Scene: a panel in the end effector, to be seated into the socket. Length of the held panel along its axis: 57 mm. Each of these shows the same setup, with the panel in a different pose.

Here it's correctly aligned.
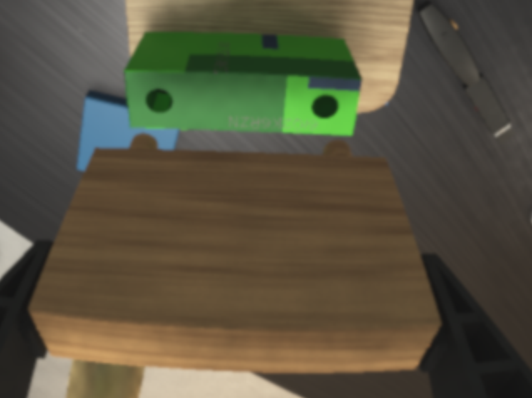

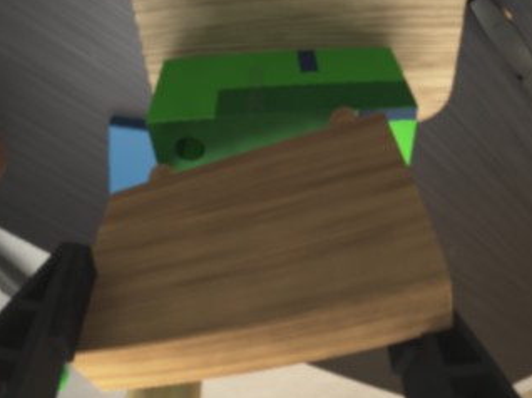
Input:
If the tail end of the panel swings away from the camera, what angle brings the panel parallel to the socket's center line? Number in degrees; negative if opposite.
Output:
5
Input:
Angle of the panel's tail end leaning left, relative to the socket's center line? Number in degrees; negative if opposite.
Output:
-1
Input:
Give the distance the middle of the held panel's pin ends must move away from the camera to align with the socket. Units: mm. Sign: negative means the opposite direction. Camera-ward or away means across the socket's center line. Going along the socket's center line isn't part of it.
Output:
1
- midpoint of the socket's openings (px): [283, 144]
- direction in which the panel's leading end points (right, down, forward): [0.03, -0.61, 0.79]

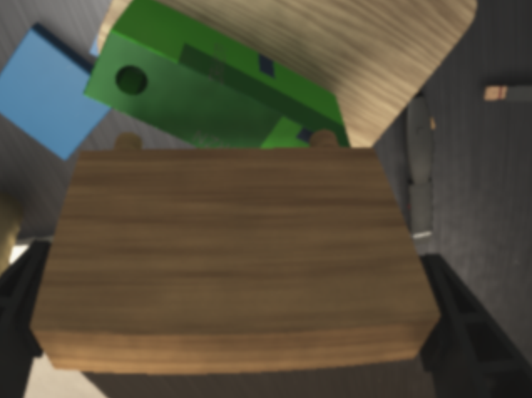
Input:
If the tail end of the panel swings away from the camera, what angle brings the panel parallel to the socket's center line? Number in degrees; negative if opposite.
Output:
-2
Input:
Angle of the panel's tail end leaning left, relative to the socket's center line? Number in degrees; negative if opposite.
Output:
-5
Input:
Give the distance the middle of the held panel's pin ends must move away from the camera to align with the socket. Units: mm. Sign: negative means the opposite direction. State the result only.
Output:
-3
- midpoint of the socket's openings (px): [220, 122]
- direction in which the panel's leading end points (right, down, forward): [-0.05, -0.65, 0.76]

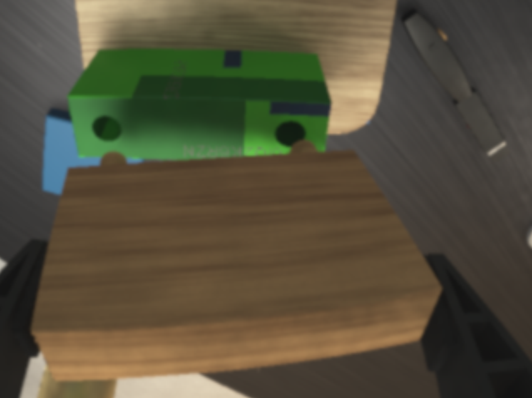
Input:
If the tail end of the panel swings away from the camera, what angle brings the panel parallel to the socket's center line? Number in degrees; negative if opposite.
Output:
6
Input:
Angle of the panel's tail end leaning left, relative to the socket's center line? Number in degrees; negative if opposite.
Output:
-9
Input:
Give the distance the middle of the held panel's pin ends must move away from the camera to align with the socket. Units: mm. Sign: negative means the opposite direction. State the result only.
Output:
-3
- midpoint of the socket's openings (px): [196, 130]
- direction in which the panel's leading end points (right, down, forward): [-0.15, -0.55, 0.82]

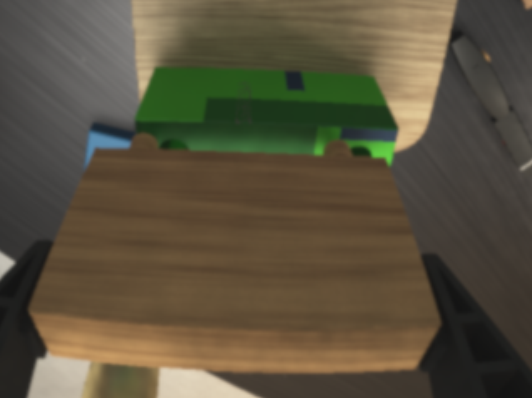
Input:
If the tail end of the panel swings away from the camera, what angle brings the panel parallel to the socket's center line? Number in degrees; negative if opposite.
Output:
0
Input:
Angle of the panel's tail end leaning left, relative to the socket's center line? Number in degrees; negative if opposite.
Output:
0
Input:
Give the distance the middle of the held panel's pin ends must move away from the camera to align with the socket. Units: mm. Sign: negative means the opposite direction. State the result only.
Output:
5
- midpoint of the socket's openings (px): [266, 155]
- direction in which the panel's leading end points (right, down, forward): [0.03, -0.61, 0.79]

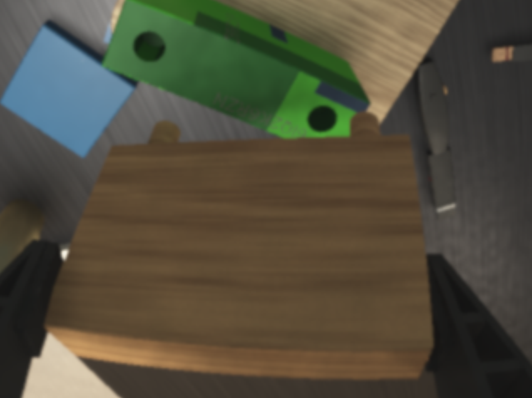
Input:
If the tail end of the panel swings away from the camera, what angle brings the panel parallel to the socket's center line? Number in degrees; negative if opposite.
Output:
-13
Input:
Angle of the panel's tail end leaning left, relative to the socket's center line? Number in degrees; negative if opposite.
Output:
9
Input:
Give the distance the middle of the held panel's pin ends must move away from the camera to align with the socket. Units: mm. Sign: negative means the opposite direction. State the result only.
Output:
-7
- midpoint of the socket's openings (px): [239, 83]
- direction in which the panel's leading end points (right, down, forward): [0.14, -0.74, 0.66]

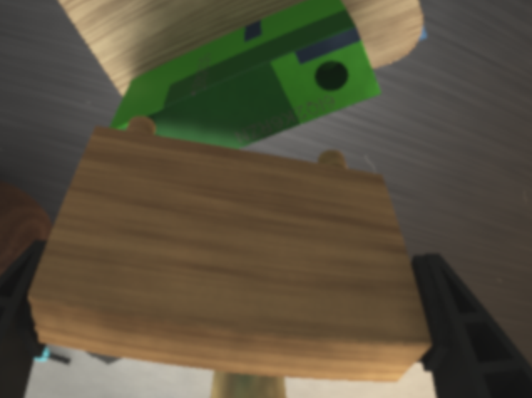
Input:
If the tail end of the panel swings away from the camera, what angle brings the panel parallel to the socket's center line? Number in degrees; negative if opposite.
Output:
-2
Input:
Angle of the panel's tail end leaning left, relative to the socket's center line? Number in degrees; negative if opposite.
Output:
-1
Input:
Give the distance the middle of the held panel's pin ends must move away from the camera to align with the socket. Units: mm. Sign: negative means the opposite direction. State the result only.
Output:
-7
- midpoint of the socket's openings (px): [239, 113]
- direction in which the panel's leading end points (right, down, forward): [0.02, -0.64, 0.77]

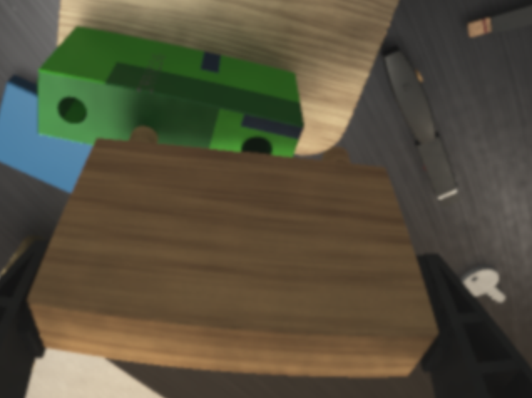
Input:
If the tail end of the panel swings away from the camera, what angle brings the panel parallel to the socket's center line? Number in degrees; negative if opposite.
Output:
0
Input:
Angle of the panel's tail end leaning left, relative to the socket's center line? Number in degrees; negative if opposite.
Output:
0
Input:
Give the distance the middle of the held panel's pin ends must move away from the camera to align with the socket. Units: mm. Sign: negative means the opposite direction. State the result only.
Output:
0
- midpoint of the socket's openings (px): [163, 129]
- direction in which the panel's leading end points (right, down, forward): [0.03, -0.61, 0.79]
